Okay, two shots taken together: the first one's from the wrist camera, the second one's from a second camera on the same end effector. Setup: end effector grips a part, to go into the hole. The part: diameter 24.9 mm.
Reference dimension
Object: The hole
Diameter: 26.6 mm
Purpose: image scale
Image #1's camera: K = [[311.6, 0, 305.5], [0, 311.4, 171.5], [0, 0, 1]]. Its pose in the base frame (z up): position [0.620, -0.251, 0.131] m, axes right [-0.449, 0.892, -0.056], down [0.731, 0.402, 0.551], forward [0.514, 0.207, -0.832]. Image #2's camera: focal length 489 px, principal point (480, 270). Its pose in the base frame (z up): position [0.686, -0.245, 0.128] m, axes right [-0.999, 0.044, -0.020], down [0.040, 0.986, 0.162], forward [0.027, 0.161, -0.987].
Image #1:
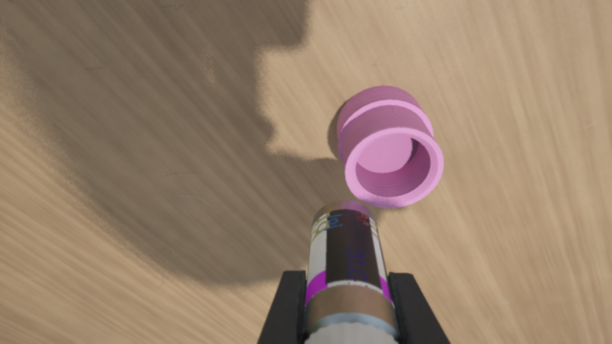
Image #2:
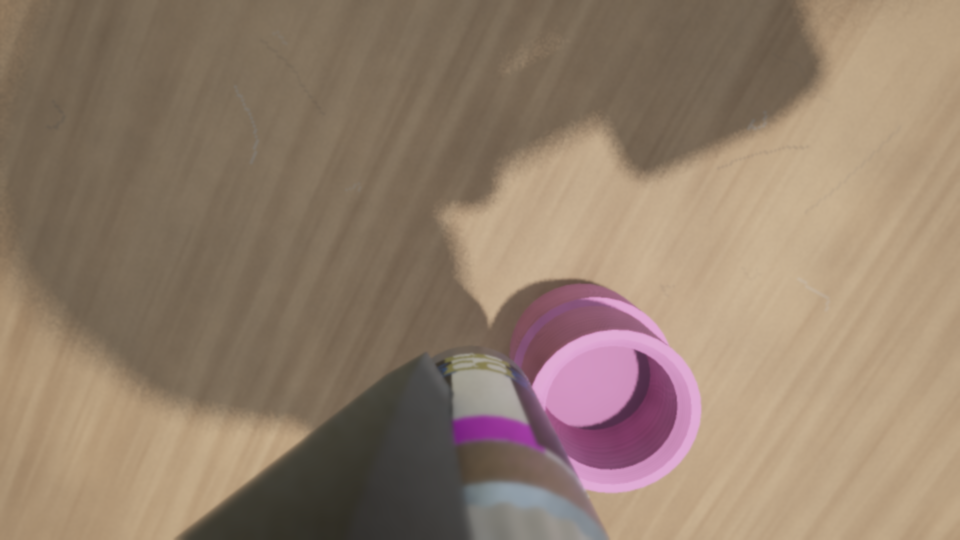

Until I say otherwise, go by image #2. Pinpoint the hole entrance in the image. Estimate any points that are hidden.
(613, 413)
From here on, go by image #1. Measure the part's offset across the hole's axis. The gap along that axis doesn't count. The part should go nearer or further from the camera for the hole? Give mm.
Nearer, 19.1 mm.
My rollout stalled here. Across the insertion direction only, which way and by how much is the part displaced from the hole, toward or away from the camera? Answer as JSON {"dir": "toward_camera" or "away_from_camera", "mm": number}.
{"dir": "away_from_camera", "mm": 19.1}
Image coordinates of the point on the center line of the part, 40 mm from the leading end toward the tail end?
(348, 311)
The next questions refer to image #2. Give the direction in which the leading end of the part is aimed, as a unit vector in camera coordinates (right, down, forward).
[-0.06, -0.09, 0.99]
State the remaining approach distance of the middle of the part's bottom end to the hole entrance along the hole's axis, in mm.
2.9 mm
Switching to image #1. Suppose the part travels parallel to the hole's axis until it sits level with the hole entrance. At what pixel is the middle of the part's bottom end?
(343, 219)
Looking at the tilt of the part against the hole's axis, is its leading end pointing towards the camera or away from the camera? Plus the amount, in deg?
away, 6 degrees
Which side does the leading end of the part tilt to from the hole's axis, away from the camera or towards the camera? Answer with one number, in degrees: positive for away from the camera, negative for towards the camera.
6
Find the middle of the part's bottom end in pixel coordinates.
(343, 224)
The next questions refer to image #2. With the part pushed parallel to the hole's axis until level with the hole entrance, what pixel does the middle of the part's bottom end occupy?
(469, 400)
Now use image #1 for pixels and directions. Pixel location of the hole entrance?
(393, 171)
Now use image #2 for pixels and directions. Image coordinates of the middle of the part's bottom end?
(469, 406)
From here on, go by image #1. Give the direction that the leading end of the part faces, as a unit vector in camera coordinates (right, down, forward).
[0.07, -0.46, 0.89]
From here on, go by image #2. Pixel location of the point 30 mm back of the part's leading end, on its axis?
(478, 491)
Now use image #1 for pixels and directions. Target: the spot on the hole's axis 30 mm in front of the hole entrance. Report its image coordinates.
(412, 230)
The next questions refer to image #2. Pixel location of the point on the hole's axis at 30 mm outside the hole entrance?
(668, 512)
